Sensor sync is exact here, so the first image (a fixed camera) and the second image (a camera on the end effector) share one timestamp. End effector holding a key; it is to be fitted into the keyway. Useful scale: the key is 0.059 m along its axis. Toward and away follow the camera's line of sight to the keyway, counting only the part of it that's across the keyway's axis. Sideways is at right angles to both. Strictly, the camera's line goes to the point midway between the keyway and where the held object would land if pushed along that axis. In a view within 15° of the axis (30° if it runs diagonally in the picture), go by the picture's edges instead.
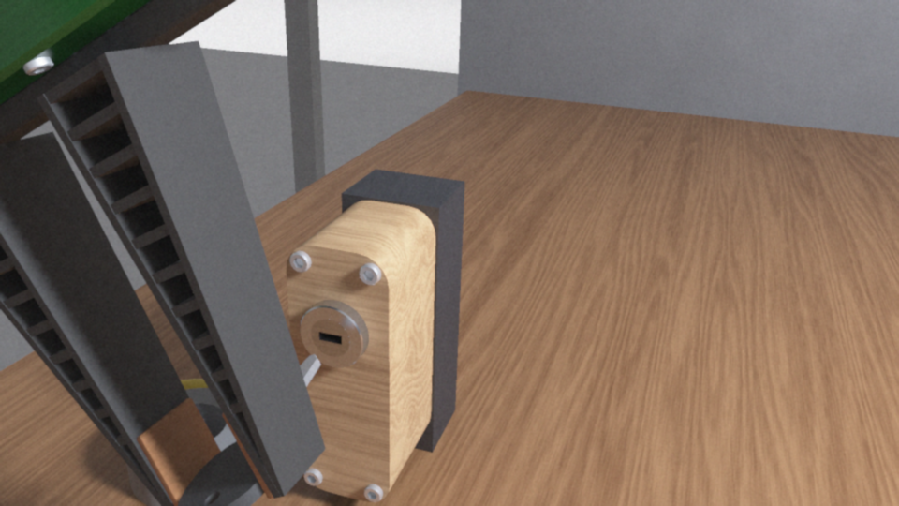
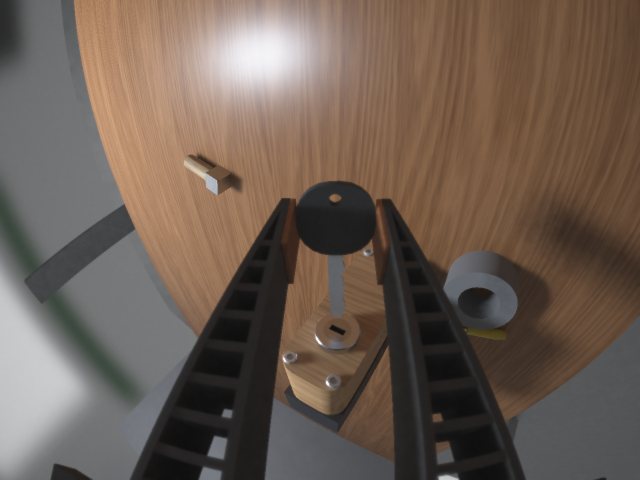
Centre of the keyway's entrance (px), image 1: [330, 338]
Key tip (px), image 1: [313, 358]
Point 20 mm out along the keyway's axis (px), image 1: [297, 373]
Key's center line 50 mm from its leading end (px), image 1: [225, 489]
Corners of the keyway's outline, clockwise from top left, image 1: [318, 331], [341, 336], [342, 344], [319, 339]
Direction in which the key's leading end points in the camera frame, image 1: [0.25, -0.48, 0.84]
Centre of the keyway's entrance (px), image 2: [337, 330]
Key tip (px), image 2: [338, 315]
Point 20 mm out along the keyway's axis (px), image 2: [337, 303]
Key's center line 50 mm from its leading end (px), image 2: [335, 209]
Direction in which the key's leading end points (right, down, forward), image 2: [0.06, 0.84, 0.54]
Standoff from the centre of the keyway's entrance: 10.6 mm
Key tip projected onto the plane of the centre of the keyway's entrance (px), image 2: [338, 329]
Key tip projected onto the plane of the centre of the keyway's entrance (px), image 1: [330, 339]

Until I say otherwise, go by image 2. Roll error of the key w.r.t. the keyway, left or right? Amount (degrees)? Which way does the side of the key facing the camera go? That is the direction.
Right, 29°

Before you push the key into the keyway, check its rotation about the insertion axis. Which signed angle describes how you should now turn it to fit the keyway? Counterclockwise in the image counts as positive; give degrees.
-29°

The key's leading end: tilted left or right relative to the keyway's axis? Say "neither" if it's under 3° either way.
neither

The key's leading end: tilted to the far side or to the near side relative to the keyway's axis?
Near side

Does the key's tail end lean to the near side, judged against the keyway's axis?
No

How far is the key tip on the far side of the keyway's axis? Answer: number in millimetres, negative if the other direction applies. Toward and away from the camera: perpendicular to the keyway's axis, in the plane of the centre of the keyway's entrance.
0.6

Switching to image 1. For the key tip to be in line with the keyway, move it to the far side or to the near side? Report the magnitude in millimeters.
Near side, 0.5 mm

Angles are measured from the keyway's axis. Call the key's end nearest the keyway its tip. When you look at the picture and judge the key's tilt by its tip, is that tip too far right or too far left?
The tip is too far left.

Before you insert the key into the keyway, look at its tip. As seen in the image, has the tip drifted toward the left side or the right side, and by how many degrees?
The left side, 6 degrees
